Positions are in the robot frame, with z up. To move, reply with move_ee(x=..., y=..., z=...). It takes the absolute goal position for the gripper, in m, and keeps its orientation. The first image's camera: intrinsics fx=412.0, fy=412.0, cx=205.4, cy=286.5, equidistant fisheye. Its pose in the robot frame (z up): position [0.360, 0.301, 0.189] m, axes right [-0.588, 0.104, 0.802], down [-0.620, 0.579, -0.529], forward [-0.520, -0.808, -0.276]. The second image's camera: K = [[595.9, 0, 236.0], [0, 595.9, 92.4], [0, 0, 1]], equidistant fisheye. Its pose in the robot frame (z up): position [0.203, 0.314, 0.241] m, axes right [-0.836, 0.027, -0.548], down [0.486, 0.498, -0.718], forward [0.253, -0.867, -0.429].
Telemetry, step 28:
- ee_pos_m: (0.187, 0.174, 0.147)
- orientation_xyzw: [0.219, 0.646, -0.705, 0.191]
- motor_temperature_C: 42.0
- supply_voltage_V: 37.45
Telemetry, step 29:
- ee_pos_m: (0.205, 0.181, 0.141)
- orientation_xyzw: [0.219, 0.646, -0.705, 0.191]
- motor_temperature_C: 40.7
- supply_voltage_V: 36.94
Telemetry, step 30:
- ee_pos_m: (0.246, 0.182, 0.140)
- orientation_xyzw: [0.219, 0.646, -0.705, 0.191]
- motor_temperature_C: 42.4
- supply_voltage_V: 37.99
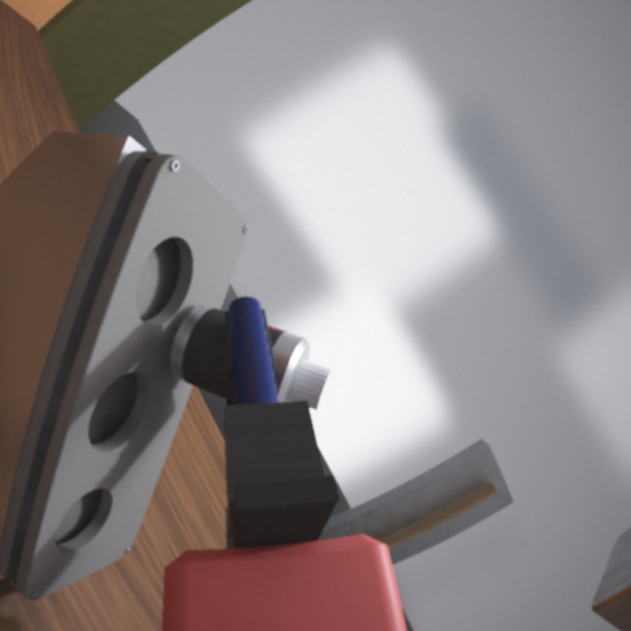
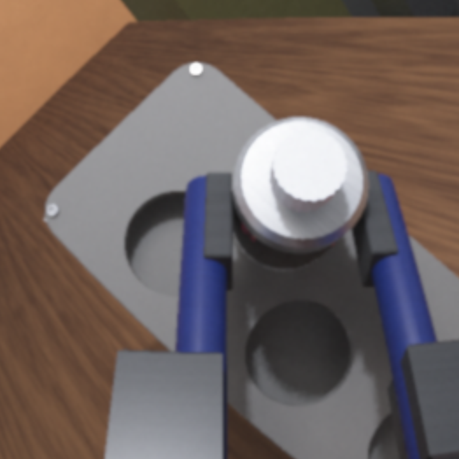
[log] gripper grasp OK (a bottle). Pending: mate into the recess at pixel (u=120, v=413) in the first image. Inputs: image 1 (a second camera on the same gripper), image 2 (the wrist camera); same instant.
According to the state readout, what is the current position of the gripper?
(0.246, 0.182, 0.140)
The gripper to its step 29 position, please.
move_ee(x=0.205, y=0.181, z=0.141)
